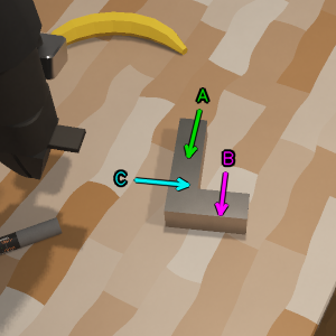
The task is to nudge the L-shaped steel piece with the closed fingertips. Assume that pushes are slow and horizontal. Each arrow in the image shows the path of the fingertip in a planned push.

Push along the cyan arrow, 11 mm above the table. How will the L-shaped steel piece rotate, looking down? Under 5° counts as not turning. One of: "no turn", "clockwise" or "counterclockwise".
no turn

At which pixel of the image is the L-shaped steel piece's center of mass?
[197, 184]
